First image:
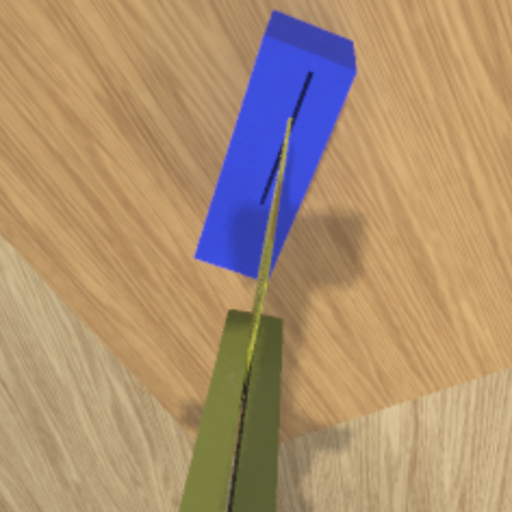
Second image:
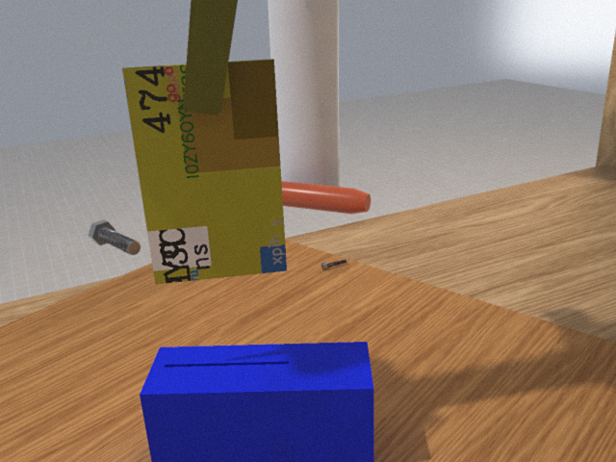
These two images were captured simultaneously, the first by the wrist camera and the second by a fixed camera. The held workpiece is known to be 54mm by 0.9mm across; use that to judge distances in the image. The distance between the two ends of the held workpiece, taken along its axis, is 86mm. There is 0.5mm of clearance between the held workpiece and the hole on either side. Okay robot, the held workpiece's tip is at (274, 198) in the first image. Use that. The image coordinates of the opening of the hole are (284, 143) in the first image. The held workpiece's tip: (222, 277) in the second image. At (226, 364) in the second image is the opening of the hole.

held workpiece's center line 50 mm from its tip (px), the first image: (260, 284)
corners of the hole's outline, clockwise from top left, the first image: (308, 72), (313, 74), (263, 204), (259, 202)
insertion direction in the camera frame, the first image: [0.10, -0.62, 0.78]
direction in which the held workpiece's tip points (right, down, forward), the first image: [0.10, -0.62, 0.78]
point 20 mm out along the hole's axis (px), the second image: (221, 325)
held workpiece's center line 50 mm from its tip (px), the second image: (209, 160)
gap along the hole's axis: 42.8 mm
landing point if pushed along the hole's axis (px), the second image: (231, 364)
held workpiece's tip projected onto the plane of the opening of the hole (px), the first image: (282, 148)

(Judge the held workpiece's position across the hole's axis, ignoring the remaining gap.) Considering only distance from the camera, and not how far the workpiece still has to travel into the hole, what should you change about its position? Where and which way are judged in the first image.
Move it closer to the camera

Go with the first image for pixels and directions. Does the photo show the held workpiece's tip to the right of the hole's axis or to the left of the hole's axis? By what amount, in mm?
left, 0.6 mm

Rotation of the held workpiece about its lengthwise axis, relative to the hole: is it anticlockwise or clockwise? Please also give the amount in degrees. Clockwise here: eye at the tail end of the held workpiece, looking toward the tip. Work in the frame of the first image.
anticlockwise, 9 degrees

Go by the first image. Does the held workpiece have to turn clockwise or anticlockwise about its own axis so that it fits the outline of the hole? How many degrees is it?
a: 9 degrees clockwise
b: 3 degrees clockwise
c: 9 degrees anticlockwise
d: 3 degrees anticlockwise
a
